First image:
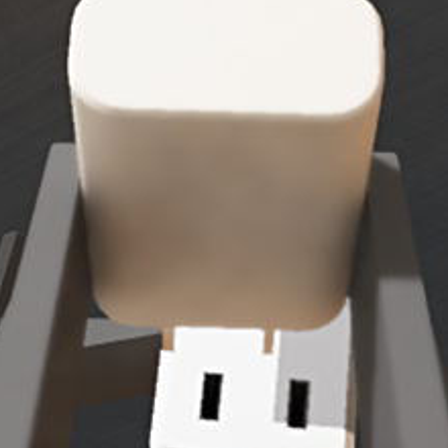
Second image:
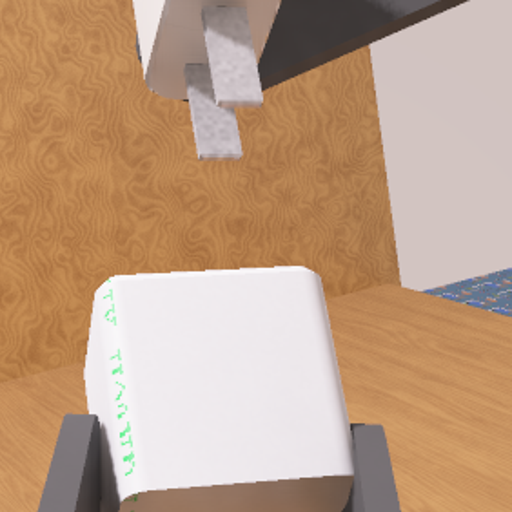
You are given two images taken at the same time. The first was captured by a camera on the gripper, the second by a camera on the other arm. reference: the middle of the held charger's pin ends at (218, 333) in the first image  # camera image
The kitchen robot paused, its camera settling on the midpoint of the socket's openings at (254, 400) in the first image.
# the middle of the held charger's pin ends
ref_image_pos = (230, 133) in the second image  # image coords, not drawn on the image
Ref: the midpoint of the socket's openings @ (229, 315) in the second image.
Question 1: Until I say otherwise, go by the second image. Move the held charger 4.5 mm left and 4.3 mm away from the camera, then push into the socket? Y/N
No. Roll the held charger 4° clockwise, as seen from its back end. Then make that move, and slide it straight in.

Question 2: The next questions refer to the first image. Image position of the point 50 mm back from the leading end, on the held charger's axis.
(225, 111)

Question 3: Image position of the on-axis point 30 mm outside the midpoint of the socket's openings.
(262, 301)

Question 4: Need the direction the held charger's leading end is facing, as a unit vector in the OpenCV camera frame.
[-0.02, 0.53, 0.85]

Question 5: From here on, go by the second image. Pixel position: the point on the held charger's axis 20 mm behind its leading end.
(210, 20)

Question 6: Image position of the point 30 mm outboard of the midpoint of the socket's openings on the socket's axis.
(198, 134)

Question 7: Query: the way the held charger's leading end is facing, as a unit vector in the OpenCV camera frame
[0.14, 0.91, -0.38]

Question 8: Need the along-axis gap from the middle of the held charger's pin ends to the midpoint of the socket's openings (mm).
26.4 mm

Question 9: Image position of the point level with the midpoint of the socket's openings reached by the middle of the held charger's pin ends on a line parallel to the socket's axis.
(259, 295)

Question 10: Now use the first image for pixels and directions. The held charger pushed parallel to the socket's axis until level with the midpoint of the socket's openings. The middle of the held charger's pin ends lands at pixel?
(216, 417)

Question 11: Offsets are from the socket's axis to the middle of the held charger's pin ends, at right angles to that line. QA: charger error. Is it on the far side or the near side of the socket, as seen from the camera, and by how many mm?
Near side, 3.1 mm

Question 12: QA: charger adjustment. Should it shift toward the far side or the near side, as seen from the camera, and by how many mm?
Far side, 3.1 mm
